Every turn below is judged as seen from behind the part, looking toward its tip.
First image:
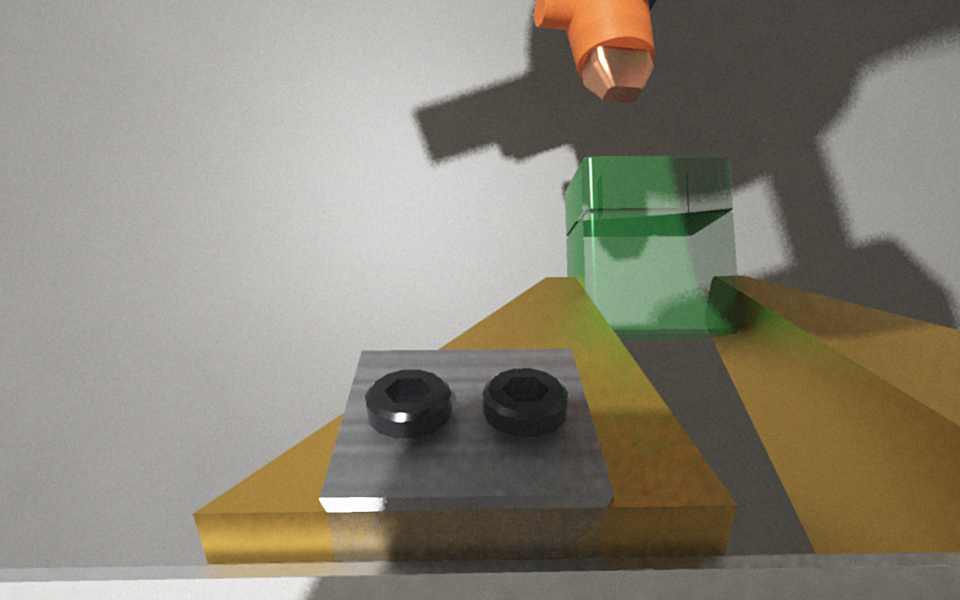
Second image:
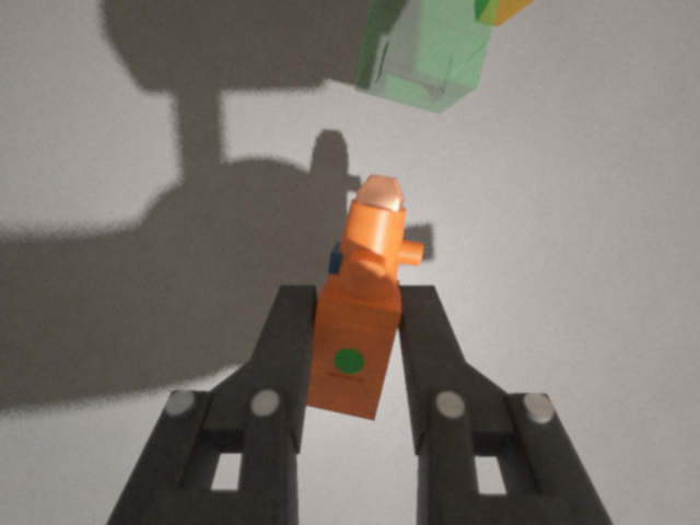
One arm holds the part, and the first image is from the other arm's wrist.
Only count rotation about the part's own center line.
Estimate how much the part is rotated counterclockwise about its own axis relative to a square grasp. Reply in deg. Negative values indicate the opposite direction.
6.1
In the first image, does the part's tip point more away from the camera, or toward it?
toward
